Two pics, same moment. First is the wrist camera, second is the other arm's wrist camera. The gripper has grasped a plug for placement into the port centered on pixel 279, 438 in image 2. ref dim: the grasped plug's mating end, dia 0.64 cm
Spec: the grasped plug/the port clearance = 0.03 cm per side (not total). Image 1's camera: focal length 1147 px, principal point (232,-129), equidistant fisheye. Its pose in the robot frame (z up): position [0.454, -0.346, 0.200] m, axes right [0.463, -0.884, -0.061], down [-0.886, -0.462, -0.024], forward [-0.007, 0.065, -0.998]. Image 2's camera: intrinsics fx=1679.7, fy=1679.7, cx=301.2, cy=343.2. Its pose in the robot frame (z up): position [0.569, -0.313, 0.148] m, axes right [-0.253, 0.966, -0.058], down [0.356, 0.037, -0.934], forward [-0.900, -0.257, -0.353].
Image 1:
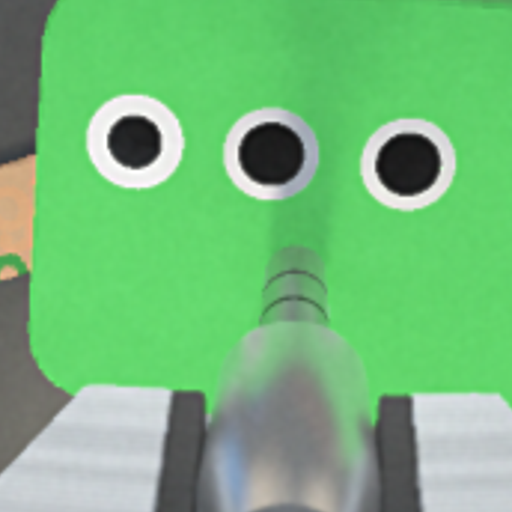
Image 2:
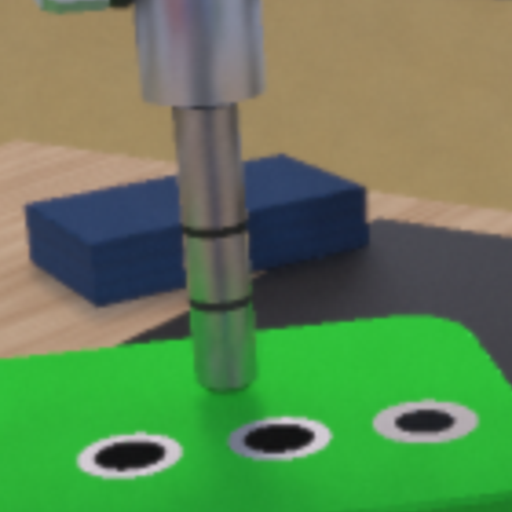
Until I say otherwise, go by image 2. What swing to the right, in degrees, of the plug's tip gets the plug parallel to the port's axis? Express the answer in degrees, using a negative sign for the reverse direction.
0

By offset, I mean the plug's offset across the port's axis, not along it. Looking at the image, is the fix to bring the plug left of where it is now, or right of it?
The fix is to bring it right.

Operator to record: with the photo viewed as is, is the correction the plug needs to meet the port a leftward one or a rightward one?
Rightward

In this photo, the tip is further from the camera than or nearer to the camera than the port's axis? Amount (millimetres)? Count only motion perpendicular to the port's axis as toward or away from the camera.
Further, 11.8 mm

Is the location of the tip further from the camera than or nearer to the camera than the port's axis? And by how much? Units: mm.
Further, 11.8 mm
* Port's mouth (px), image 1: (271,154)
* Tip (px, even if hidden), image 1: (295,271)
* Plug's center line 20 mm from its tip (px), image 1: (293,342)
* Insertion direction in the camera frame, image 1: [0.06, 0.02, 1.00]
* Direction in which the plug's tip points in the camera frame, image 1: [0.06, 0.02, 1.00]
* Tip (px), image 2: (227,385)
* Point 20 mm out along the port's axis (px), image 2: (265,236)
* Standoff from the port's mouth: 1.1 mm
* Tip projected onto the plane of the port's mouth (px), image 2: (228,395)
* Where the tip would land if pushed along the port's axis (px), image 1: (295,268)
